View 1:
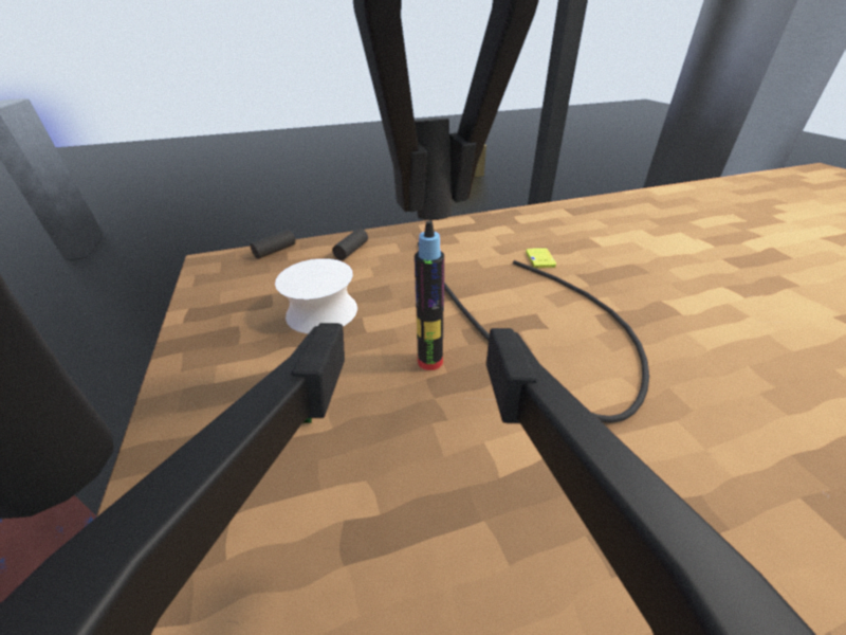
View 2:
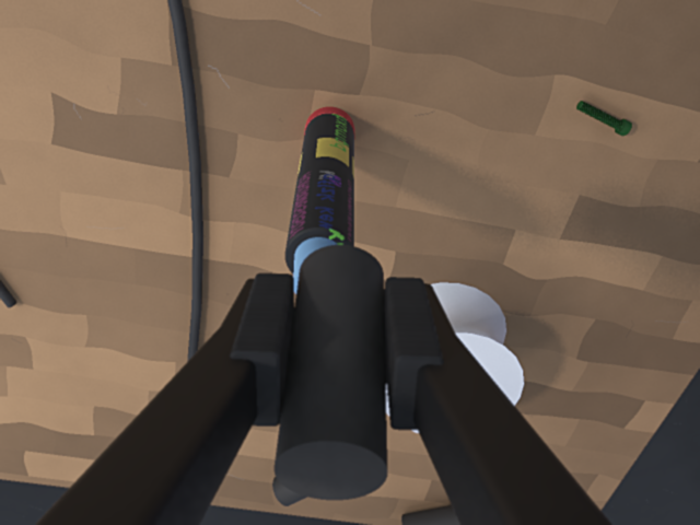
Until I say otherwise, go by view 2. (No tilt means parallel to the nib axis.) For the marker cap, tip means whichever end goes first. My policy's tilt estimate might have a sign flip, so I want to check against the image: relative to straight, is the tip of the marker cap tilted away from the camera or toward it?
The tip is tilted toward the camera.

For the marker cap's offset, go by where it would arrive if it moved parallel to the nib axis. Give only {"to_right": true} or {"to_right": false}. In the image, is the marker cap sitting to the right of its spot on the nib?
{"to_right": true}

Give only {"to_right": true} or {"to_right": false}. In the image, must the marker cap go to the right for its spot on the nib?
{"to_right": false}

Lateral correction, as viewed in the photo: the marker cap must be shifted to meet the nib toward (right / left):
Left

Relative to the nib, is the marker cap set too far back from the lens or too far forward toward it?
Too far forward toward the lens, 18.6 mm.

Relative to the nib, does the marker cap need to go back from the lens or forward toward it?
Back from the lens, 18.6 mm.
